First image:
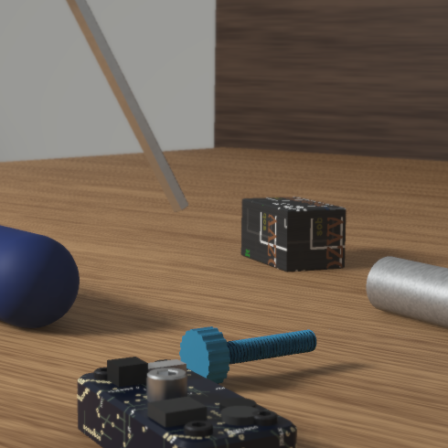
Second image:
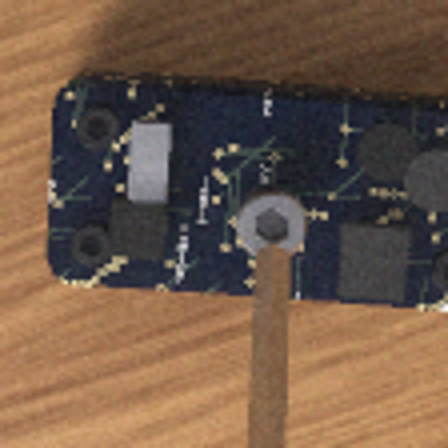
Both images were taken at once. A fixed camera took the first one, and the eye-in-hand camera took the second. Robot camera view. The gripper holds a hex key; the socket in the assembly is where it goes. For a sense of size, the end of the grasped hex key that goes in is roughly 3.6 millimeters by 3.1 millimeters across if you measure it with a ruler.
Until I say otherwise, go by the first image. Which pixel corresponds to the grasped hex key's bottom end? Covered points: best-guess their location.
[181, 208]

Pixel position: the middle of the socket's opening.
[167, 372]

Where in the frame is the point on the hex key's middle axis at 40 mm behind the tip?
[89, 25]

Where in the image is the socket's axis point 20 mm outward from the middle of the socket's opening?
[168, 273]

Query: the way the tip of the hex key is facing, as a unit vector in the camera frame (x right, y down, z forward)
[0.40, 0.85, 0.34]

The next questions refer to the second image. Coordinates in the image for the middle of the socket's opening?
[272, 226]

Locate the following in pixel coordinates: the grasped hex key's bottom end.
[272, 256]

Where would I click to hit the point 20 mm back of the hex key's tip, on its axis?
[267, 417]

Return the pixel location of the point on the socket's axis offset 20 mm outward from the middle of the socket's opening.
[280, 265]

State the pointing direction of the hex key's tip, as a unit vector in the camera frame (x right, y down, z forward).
[0.05, -0.76, 0.65]

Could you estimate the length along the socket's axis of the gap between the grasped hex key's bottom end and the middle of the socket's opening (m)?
0.0327 m

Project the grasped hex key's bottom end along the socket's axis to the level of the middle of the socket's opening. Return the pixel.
[260, 194]

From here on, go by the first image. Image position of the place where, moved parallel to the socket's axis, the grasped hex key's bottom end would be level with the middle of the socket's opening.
[180, 368]

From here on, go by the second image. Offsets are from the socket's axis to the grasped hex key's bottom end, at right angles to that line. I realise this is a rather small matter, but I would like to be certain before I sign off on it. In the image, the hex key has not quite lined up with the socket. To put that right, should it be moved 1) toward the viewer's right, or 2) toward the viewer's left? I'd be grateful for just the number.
1

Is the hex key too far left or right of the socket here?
left

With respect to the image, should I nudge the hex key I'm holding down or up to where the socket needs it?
down

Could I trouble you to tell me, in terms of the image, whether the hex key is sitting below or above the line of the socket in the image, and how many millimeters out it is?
Above, 3.8 mm

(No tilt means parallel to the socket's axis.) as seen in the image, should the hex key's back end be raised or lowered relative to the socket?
it should be raised.

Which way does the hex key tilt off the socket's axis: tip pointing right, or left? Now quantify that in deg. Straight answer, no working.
Right, 3°

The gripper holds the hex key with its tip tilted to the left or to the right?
The tip is tilted to the right.

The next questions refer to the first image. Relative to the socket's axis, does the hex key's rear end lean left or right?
Left
